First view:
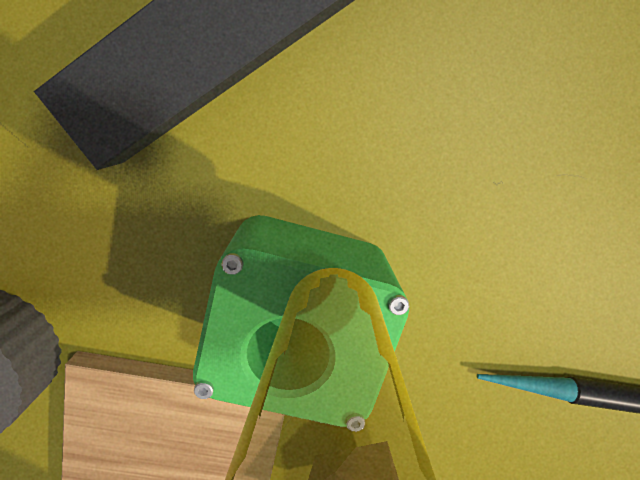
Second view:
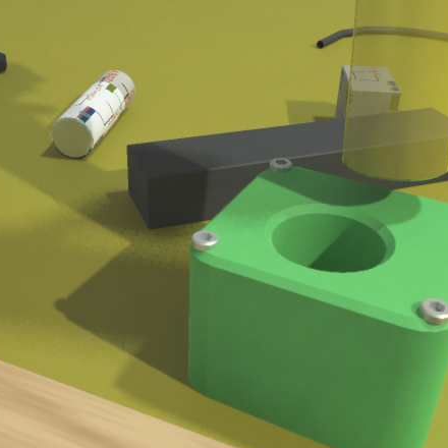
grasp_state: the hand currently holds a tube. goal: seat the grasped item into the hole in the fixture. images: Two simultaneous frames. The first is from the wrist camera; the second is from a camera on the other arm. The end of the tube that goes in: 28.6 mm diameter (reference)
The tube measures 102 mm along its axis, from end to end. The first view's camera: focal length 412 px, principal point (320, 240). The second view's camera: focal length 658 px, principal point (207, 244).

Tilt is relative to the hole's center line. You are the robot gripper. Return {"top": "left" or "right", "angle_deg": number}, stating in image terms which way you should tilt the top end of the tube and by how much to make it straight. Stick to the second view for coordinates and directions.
{"top": "right", "angle_deg": 4}

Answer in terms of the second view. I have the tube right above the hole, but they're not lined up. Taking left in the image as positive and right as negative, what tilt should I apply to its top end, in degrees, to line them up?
-4°

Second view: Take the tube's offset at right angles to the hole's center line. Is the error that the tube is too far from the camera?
Yes

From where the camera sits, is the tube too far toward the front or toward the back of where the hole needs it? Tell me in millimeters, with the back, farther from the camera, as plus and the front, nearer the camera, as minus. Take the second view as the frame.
+24.4 mm

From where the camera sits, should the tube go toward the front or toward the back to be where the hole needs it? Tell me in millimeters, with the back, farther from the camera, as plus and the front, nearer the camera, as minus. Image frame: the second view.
-24.4 mm

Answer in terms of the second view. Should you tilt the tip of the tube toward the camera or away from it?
away

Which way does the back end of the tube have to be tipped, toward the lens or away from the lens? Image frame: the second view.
Toward the lens

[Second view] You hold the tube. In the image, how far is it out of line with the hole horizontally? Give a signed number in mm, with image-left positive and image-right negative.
-13.6 mm

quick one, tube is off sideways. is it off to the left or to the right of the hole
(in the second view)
to the right

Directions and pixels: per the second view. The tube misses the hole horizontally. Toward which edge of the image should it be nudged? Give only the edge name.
left
